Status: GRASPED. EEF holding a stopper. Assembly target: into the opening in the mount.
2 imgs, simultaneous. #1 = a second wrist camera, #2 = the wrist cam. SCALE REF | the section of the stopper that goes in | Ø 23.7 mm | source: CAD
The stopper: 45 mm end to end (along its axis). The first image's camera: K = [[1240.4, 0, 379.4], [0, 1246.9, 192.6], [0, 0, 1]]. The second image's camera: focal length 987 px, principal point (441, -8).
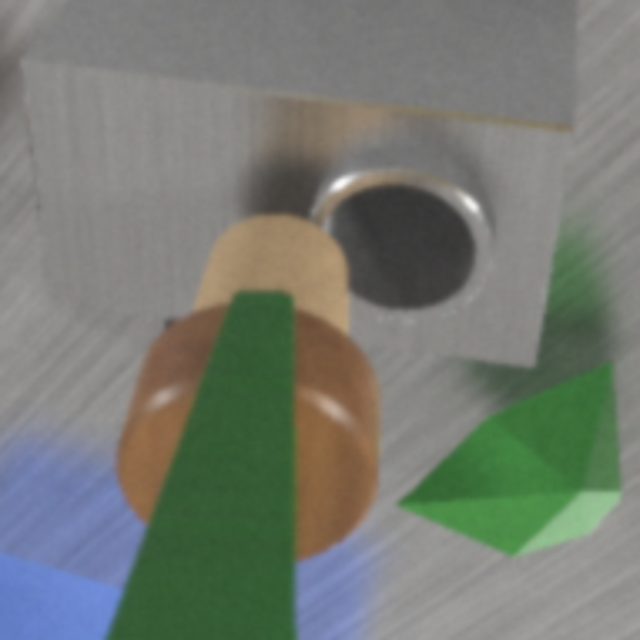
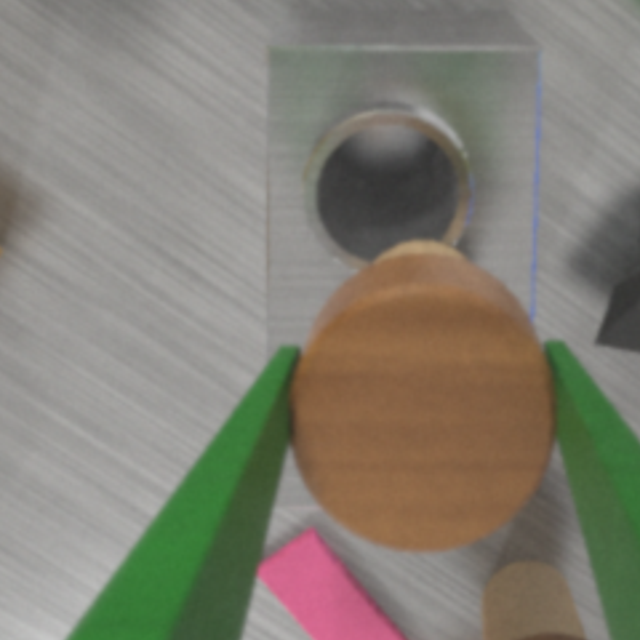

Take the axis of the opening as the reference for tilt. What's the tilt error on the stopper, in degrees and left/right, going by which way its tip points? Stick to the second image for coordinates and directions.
2° right
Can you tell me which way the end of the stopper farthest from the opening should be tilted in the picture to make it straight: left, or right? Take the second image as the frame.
Right
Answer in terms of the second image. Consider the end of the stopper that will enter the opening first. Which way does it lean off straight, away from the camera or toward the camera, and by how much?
Away from the camera, 7°
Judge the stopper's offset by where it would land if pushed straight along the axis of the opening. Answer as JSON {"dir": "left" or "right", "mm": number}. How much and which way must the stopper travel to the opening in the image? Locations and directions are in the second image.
{"dir": "left", "mm": 4.3}
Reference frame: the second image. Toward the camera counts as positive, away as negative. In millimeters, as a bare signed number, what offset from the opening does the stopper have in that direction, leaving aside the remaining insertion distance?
-18.7
